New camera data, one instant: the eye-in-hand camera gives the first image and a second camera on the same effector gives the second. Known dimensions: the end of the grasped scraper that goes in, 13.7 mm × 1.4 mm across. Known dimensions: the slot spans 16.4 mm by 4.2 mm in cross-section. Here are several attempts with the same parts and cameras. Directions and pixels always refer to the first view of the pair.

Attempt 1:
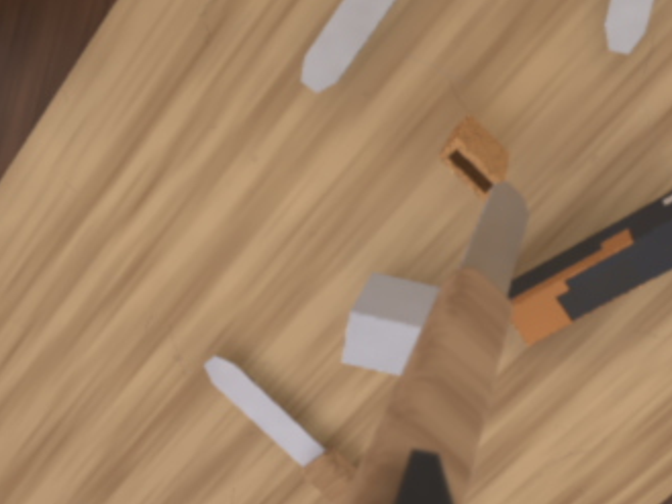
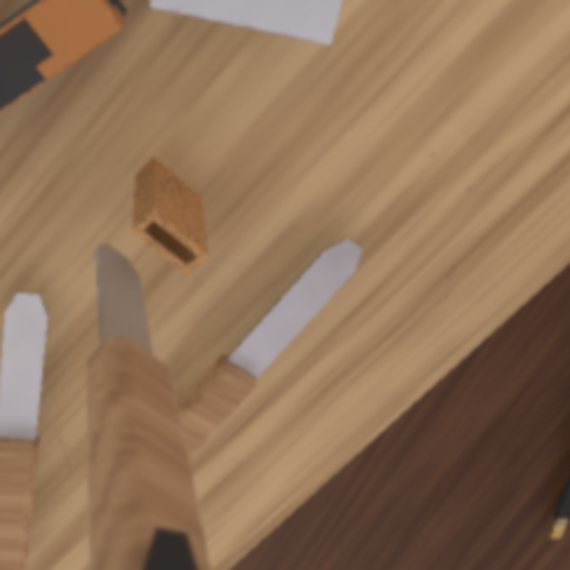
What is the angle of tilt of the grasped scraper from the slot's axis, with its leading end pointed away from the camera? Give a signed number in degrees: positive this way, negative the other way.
-6.6
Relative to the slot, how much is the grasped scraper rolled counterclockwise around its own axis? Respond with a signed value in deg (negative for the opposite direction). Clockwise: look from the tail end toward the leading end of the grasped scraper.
-0.3
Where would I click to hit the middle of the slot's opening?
(471, 171)
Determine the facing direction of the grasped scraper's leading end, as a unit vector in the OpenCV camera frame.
[0.15, -0.41, 0.90]

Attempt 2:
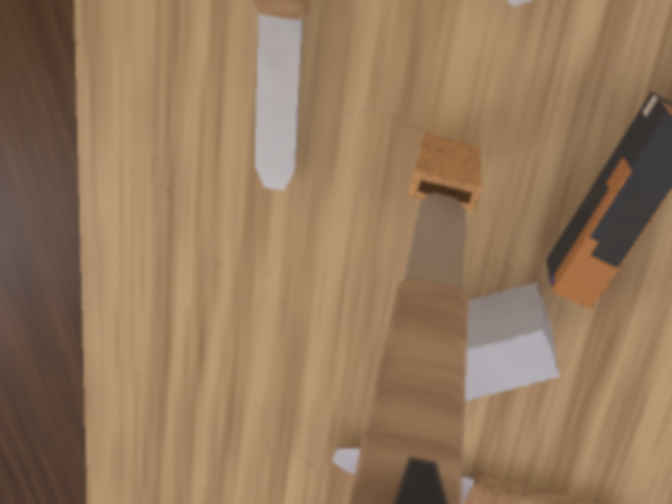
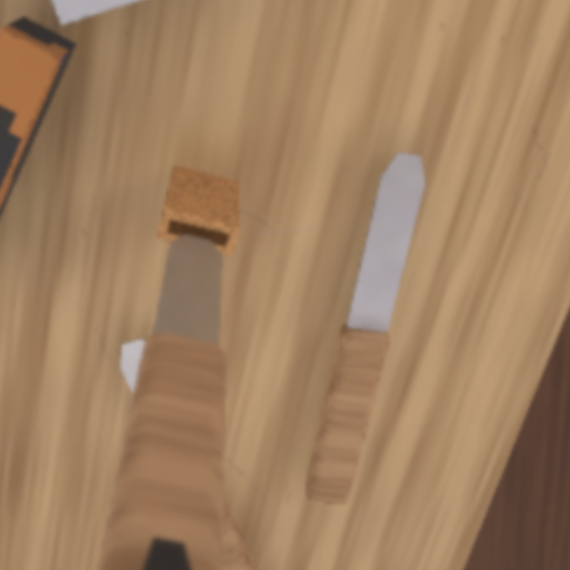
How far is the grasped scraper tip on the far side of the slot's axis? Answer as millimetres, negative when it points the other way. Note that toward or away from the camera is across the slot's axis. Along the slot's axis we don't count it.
0.0
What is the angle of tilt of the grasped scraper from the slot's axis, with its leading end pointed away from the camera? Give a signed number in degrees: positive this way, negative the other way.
0.0
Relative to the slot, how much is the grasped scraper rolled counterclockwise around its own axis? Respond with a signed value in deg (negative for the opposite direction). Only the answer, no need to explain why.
0.0
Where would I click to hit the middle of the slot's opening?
(445, 192)
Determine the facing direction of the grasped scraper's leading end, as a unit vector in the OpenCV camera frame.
[-0.03, -0.40, 0.92]

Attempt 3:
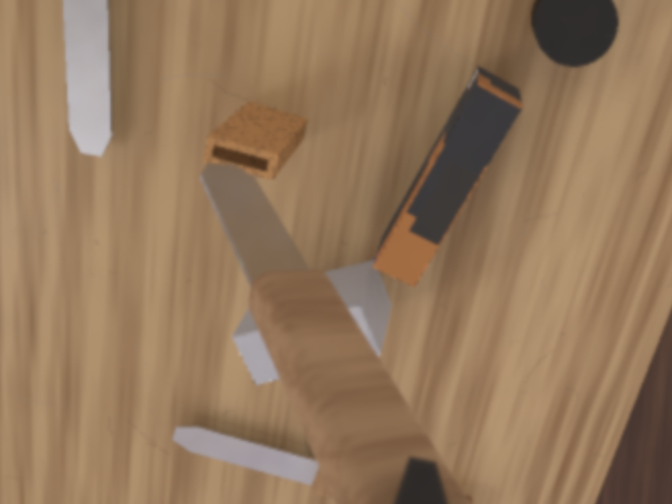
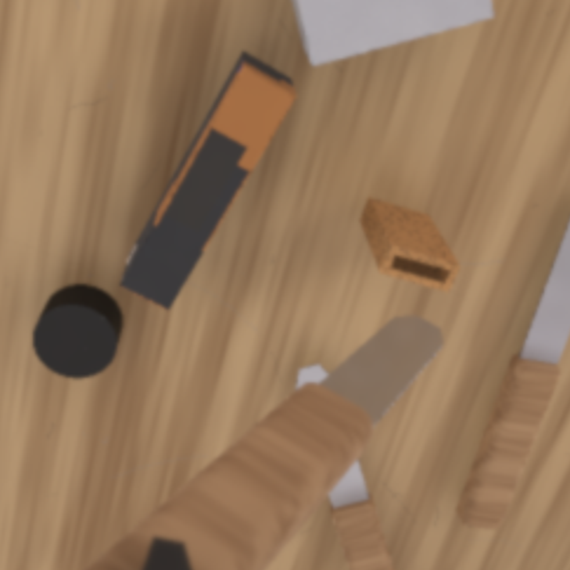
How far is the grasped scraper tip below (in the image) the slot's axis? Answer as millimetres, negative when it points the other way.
-5.4
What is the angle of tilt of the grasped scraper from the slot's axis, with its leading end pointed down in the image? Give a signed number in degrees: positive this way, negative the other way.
-8.1
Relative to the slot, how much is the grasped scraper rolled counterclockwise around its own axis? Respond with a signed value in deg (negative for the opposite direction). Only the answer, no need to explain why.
-0.3
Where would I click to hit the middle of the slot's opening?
(240, 158)
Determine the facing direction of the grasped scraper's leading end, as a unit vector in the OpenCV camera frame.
[-0.51, -0.47, 0.72]

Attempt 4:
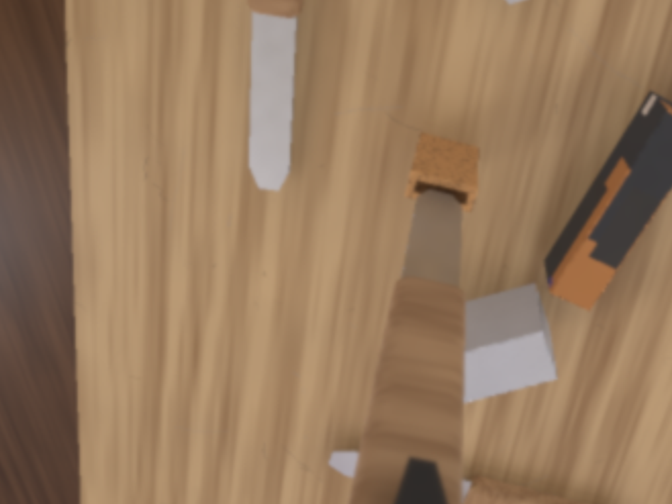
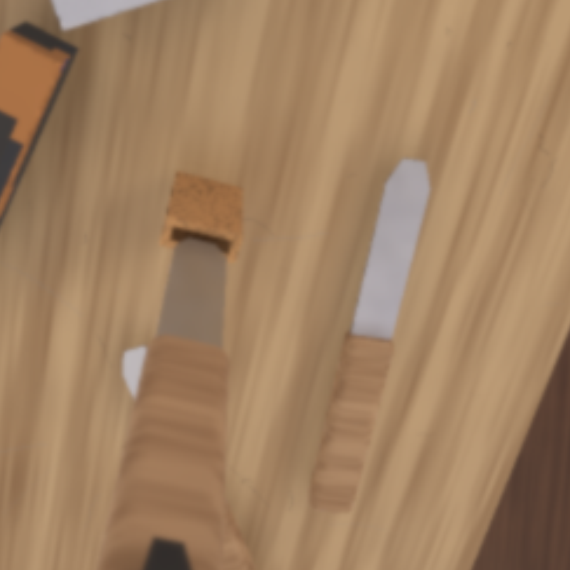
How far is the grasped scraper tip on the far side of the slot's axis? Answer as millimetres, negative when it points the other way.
-0.1
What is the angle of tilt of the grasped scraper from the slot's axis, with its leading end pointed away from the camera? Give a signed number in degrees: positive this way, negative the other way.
-0.3
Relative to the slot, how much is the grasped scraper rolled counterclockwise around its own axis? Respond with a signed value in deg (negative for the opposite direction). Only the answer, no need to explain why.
0.0
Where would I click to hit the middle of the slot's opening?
(441, 192)
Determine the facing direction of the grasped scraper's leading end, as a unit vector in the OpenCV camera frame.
[-0.04, -0.41, 0.91]

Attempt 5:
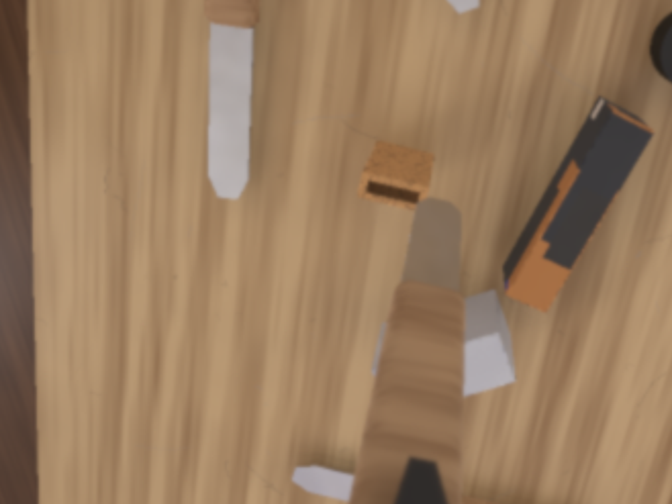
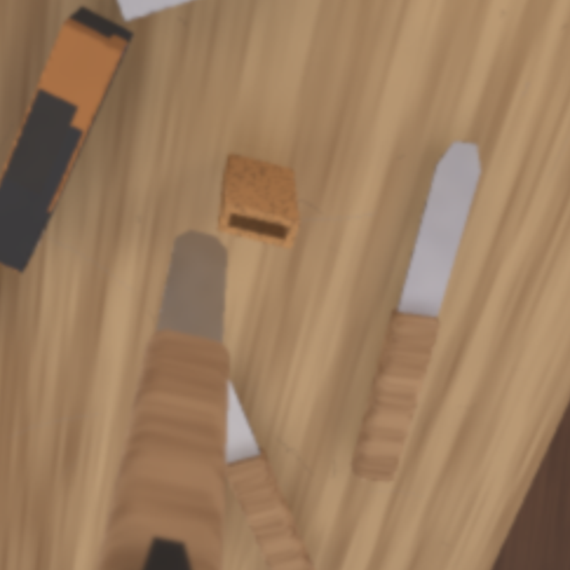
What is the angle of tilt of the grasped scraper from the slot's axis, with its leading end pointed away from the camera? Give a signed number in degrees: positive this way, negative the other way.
-2.9
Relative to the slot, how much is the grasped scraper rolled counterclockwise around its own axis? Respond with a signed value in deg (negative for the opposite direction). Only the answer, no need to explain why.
-0.5
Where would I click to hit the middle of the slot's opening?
(393, 192)
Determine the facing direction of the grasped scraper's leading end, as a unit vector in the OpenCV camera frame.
[-0.04, -0.39, 0.92]

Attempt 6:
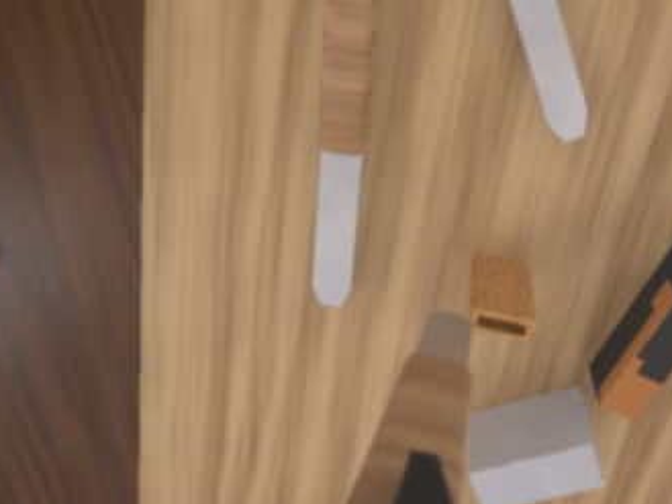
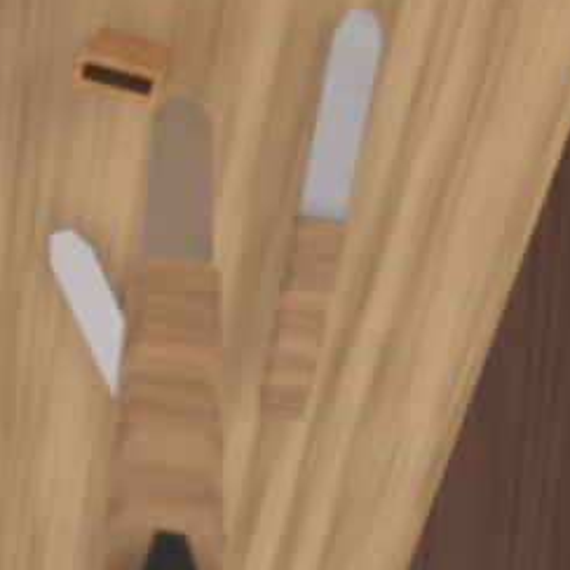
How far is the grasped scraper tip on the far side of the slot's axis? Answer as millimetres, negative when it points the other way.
-4.8
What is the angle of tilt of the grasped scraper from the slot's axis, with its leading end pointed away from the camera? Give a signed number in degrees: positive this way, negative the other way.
17.9
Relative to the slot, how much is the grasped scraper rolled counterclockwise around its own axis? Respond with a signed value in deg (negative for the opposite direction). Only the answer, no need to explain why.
0.0
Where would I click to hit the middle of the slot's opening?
(502, 325)
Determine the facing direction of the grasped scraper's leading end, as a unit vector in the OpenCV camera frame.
[-0.01, -0.10, 1.00]
